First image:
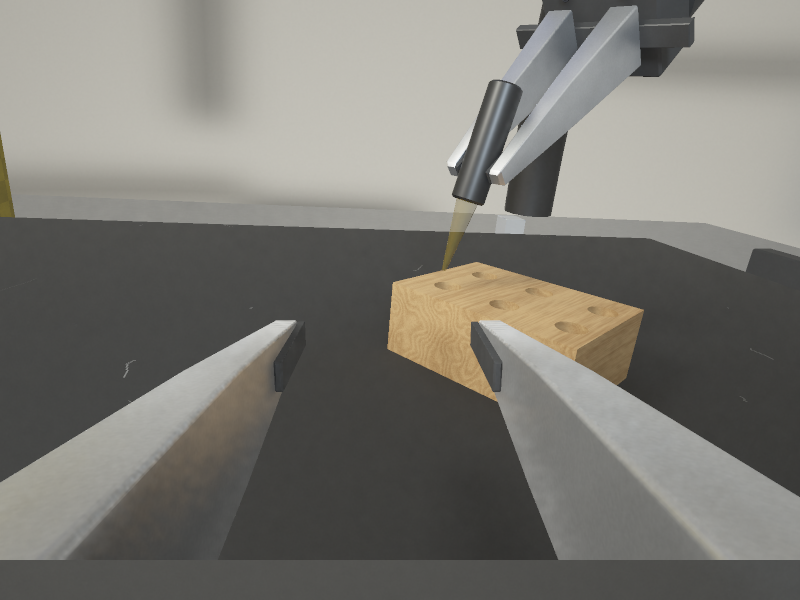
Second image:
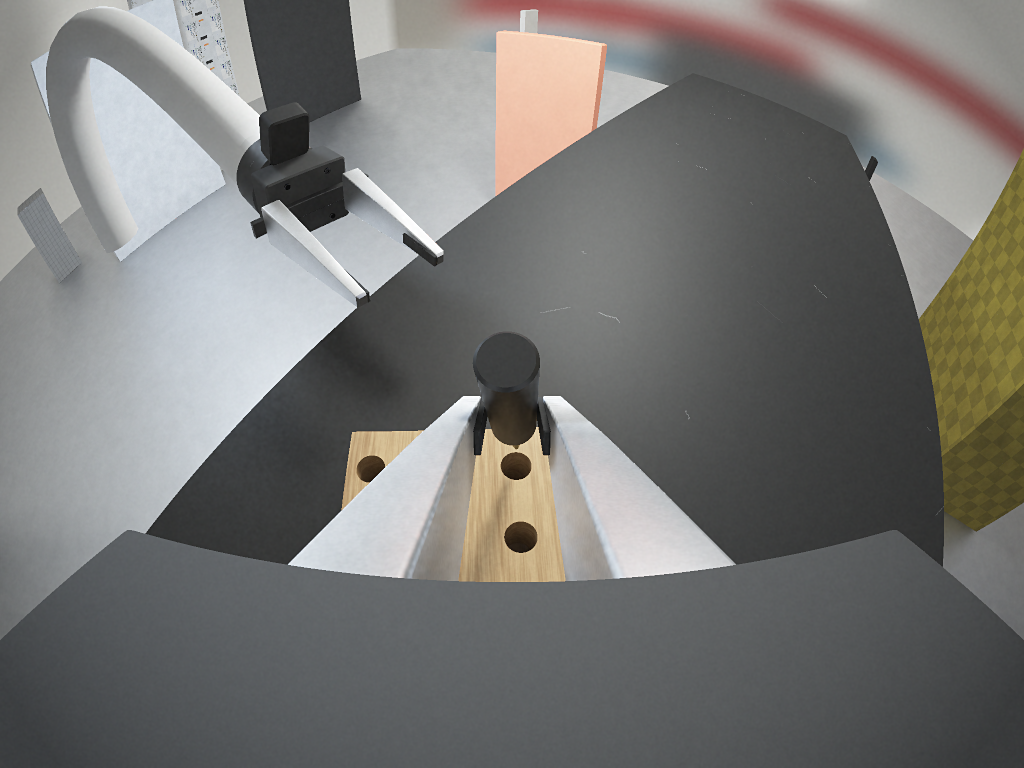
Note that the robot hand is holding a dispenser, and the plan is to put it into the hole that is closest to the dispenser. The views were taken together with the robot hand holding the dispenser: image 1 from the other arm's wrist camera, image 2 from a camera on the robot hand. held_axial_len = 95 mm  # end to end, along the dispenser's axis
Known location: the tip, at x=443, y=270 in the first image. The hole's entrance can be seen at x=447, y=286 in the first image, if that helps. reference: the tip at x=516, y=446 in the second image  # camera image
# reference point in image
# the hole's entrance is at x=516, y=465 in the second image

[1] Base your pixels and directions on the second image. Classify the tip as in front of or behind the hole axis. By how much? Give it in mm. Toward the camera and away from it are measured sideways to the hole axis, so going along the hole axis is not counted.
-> Behind, 5.1 mm
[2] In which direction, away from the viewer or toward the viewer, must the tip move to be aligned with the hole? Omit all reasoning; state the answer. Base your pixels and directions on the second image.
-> Toward
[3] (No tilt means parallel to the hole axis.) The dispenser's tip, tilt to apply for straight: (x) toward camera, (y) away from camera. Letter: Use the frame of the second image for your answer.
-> x
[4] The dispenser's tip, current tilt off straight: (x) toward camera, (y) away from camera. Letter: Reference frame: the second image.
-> y
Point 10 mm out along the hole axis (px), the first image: x=450, y=268
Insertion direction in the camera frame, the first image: [-0.08, 0.94, 0.34]
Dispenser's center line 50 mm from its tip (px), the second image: x=512, y=413
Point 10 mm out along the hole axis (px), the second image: x=516, y=456
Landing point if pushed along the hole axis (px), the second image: x=515, y=456
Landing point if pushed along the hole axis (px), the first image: x=441, y=287
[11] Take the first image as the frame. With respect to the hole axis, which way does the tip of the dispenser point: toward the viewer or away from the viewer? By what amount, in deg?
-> Toward, 9°
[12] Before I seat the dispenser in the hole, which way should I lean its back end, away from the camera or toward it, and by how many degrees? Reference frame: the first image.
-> Toward the camera, by 9 degrees.
